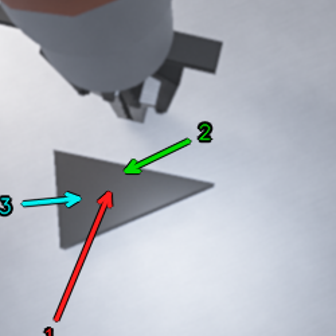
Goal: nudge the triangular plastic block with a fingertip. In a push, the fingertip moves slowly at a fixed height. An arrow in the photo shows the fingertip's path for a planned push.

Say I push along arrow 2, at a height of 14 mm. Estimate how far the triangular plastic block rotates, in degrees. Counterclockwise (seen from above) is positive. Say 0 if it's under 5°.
0
